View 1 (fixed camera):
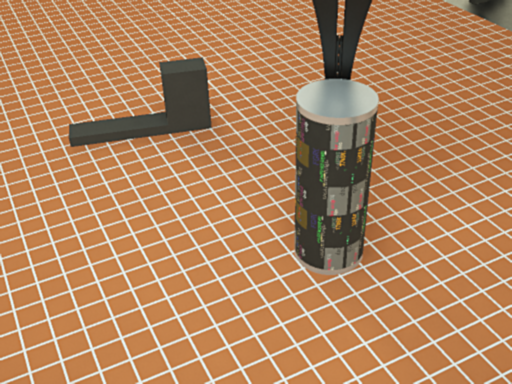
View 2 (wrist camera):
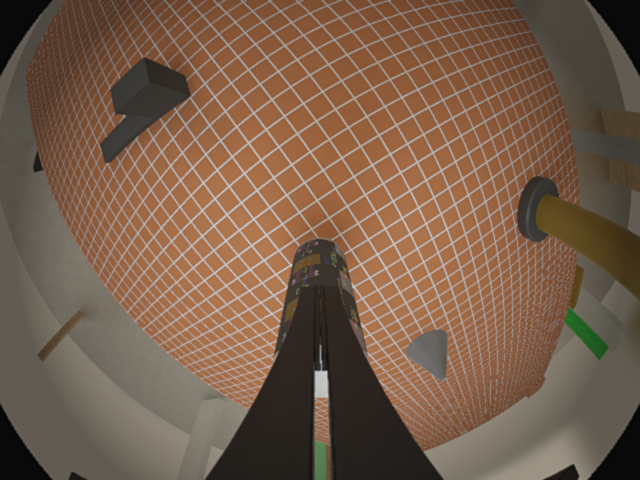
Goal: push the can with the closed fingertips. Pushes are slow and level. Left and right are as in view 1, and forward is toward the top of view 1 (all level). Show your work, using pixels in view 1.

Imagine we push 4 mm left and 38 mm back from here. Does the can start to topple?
Center of mass: (332, 181)
Path: (336, 90) to (336, 117)
The push is 117 mm up, and the edge of the base is 26 mm past the center of mass.
Tipping takes table friction over about 0.2, and most tables have more.
Answer: Yes.
